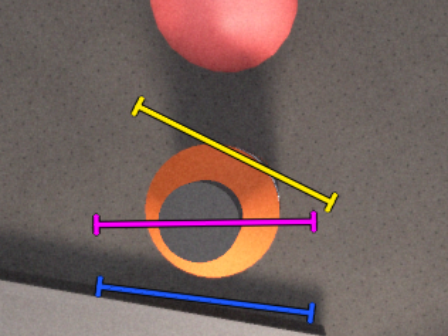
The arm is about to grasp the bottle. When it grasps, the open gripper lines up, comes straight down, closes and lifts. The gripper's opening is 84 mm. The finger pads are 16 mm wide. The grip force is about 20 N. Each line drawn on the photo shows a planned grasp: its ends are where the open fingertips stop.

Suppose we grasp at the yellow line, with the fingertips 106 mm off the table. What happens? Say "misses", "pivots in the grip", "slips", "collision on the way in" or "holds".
slips
